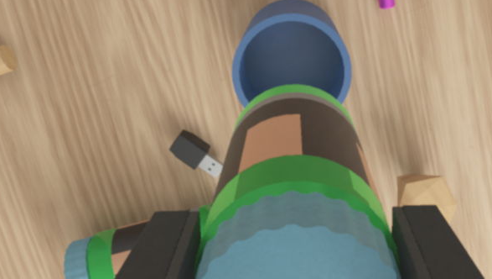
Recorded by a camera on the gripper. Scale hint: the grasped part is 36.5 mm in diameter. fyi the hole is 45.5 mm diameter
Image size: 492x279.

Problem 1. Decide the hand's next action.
It's lined up and straight, so guide it straight in.
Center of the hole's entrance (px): (291, 73)
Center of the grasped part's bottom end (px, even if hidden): (294, 143)
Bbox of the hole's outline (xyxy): [239, 21, 344, 124]
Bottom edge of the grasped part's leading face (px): (294, 194)
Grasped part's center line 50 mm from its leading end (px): (296, 222)
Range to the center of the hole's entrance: 25.5 cm
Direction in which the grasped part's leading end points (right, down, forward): [-0.03, -0.23, 0.97]
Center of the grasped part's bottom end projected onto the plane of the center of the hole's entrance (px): (293, 78)
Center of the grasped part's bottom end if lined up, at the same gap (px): (292, 136)
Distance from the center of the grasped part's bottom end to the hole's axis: 2 mm
